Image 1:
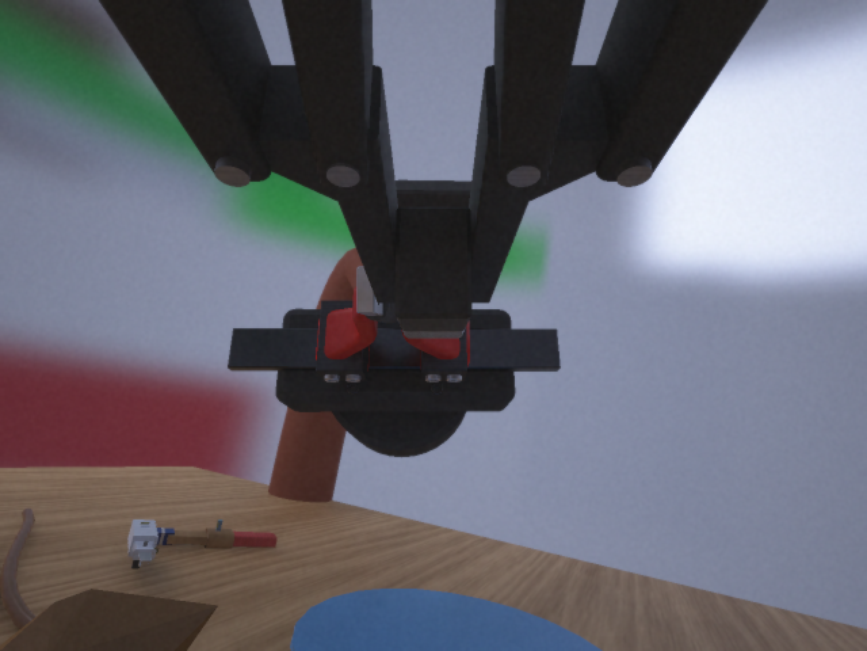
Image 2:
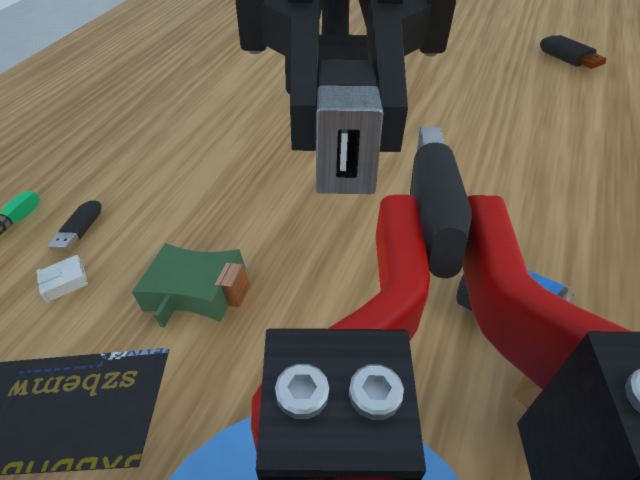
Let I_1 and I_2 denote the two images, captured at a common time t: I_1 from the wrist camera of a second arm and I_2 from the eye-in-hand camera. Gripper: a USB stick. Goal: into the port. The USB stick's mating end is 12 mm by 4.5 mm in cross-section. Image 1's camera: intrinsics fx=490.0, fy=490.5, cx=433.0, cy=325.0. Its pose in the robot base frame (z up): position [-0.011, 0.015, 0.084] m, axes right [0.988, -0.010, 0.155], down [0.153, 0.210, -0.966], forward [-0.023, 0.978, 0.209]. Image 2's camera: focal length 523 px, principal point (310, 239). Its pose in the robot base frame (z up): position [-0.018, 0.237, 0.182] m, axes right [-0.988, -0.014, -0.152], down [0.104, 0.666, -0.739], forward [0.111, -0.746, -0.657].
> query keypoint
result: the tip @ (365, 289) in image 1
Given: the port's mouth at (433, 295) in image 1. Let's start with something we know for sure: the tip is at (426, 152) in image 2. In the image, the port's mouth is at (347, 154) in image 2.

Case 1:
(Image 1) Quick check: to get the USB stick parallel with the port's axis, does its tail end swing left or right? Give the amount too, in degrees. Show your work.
Tip at (365, 289)
30 mm back along its center line: (386, 300)
If it were straight, that would be at (378, 310)
The difference has a component of 8.0 px right
At about 3.15 px/mm, that's 8.0 / 3.15 = 2.5 mm
Its tail end leans asin(2.5 / 30) = 5° that way, so its tip points left
=> left, 5 degrees
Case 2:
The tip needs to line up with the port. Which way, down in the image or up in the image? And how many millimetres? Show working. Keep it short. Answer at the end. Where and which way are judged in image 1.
Tip at (365, 289), port at (433, 295)
Gap along the axis ≈ 1.9 mm
Pushed straight in, it lands at (364, 288)
Its miss has a component of 7.0 px up in the image
Scale that way ≈ 3.87 px/mm
Offset = 7.0 / 3.87 = 1.8 mm
=> down, 1.8 mm
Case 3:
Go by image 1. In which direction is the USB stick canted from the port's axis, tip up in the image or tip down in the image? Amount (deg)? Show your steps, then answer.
Tip at (365, 289)
30 mm back along its center line: (386, 300)
If it were straight, that would be at (378, 310)
The difference has a component of 10.0 px up in the image
At about 3.1 px/mm, that's 10.0 / 3.1 = 3.2 mm
Its tail end leans asin(3.2 / 30) = 6° that way, so its tip points down in the image
=> down, 6 degrees
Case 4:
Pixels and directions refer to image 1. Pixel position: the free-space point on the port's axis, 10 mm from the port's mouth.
(433, 302)
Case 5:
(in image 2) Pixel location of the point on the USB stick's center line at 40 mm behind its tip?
(446, 249)
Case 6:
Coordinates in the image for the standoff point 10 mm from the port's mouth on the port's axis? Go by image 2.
(349, 177)
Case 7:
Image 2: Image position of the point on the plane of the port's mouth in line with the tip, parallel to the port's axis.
(425, 148)
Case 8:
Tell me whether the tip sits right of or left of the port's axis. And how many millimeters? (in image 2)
right, 17.4 mm
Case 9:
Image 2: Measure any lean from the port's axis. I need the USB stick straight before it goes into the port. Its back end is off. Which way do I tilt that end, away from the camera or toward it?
Away from the camera.
